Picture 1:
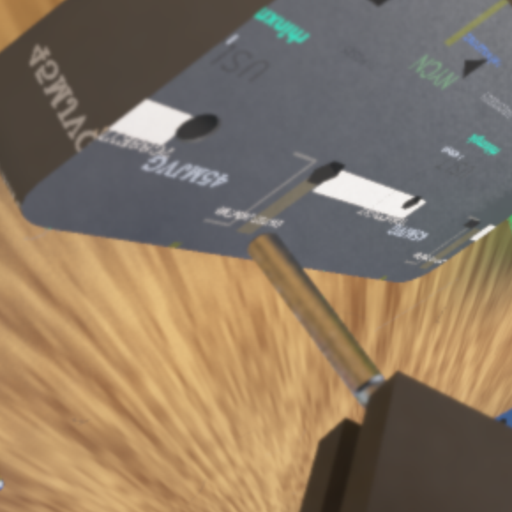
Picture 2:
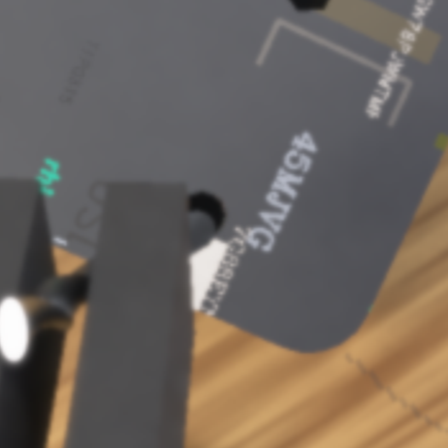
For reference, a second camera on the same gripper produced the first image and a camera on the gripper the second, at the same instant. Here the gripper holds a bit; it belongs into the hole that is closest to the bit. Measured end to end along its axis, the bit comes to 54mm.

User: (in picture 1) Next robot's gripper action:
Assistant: Swing the bit's rear end 6° to the left and 7° away from the viewer, pivoting on its leading end. Shift the bit 0.8 mm toward the viewer. Then push it straight in.
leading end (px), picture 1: x=261, y=241
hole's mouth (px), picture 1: x=198, y=128
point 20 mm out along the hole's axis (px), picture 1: x=274, y=259
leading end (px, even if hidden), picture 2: x=197, y=230
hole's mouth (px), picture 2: x=201, y=215
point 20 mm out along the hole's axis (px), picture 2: x=187, y=237
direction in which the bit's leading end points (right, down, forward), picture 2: [0.07, -0.02, 1.00]
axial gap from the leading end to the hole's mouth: 16.9 mm
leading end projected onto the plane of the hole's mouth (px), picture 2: x=208, y=212
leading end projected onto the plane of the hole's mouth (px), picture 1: x=198, y=132
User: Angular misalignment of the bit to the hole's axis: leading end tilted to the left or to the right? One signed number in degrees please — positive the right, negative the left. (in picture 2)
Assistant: 9
